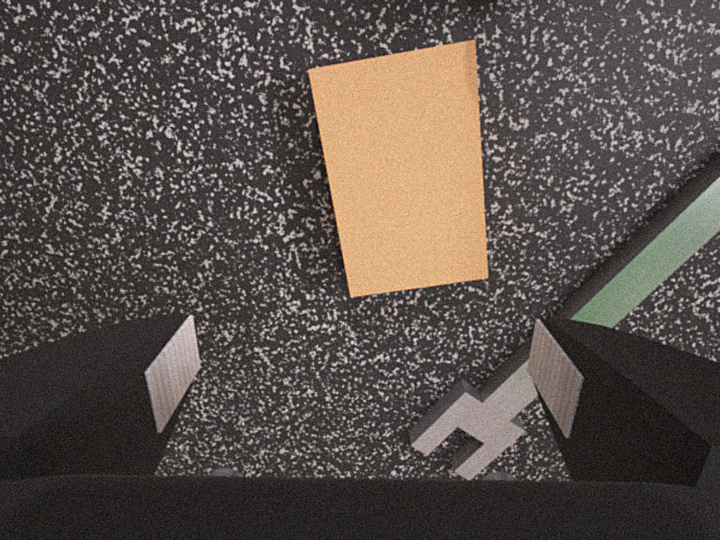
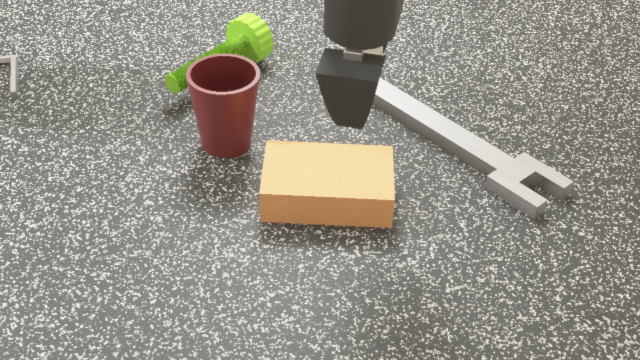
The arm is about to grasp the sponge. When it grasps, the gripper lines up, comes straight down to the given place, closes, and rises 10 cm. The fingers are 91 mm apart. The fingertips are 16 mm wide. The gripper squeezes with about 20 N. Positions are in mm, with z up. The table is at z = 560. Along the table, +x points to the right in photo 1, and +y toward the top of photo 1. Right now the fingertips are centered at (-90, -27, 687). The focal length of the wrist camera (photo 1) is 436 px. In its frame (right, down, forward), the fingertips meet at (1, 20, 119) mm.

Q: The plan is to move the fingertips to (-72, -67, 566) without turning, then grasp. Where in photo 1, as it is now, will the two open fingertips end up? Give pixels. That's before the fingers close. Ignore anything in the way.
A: (316, 288) and (478, 290)

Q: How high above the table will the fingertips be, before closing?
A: 6 mm

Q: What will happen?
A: It slips out as the fingers close.

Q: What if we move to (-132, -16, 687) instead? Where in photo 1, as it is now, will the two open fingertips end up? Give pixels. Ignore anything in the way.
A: (35, 305) and (378, 309)

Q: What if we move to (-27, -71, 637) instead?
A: (405, 370) and (625, 372)

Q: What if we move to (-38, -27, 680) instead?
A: (388, 330) and (709, 333)

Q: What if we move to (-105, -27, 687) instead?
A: (142, 341) and (475, 344)
